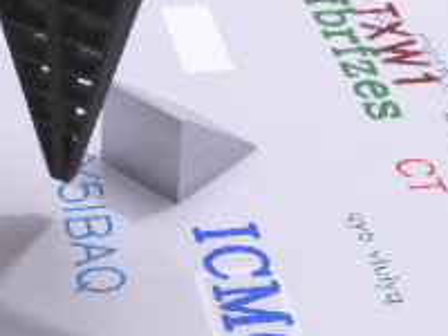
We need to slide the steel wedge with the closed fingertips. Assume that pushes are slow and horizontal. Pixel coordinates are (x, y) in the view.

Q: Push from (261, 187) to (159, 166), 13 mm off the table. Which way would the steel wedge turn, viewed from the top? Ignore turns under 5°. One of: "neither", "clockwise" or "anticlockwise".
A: clockwise
